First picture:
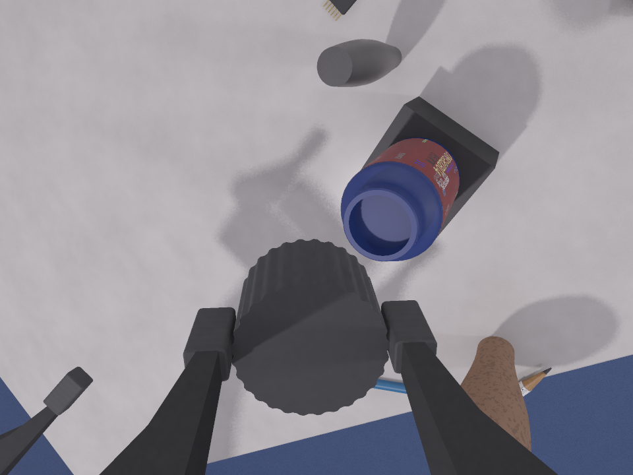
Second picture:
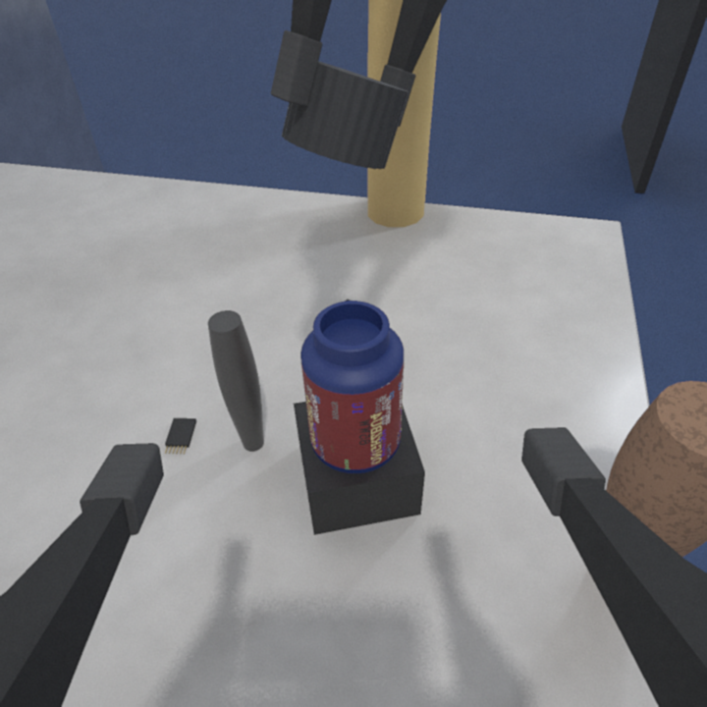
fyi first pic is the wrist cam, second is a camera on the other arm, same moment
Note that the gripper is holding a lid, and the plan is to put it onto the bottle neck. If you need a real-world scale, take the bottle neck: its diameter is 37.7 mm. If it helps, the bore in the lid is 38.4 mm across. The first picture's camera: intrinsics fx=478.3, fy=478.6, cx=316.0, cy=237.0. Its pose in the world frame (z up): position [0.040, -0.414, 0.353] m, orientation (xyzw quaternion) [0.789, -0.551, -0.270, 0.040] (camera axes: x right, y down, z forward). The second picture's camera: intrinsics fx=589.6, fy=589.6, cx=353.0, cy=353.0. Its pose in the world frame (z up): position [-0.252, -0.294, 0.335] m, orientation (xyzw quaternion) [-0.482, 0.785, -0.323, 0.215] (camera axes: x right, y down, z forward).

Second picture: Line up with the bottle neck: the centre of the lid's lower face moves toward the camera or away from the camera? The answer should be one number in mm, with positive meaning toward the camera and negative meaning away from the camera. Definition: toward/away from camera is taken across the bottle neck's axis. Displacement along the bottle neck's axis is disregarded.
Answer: 4.9
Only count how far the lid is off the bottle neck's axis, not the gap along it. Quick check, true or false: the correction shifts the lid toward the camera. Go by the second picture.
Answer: True
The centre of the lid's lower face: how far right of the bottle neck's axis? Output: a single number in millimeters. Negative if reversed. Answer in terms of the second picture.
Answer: -4.0
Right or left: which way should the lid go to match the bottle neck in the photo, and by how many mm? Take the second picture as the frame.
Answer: Right, 4.0 mm
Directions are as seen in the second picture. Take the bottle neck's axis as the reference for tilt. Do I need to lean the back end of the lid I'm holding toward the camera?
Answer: Yes.
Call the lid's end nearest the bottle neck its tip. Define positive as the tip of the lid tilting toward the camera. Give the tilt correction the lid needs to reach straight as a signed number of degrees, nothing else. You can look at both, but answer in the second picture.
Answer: -17
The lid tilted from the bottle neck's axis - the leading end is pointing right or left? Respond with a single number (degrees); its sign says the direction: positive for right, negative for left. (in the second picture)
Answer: -19
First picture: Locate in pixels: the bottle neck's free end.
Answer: [379, 226]
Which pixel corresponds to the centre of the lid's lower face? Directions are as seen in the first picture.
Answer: [307, 299]
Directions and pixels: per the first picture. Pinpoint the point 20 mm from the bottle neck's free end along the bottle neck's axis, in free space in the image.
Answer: [367, 241]
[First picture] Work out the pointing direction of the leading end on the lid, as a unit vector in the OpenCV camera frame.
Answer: [-0.05, -0.38, 0.92]
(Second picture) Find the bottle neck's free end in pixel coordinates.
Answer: [351, 323]
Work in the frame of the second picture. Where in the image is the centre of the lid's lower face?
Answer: [334, 151]
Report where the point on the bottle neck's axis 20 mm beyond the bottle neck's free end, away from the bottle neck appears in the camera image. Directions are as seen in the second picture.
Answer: [349, 291]
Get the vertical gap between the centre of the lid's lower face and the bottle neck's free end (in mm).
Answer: 86.3
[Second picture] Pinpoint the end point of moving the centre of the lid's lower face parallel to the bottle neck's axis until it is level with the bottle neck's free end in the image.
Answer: [342, 317]
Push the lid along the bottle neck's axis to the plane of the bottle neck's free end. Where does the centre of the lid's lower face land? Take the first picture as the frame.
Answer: [380, 213]
